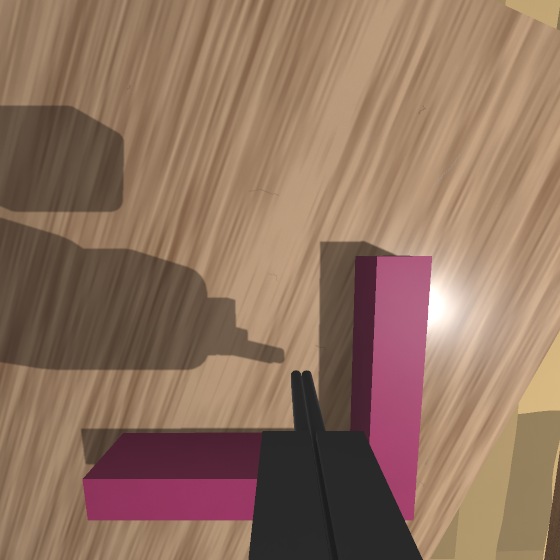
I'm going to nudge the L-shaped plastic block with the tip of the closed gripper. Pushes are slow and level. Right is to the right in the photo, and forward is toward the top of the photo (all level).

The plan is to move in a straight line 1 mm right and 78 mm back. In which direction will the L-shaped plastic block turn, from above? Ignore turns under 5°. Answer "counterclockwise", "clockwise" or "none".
none

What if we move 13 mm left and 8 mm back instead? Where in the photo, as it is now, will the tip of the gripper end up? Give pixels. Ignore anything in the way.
(276, 392)

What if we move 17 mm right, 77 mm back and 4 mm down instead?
(328, 499)
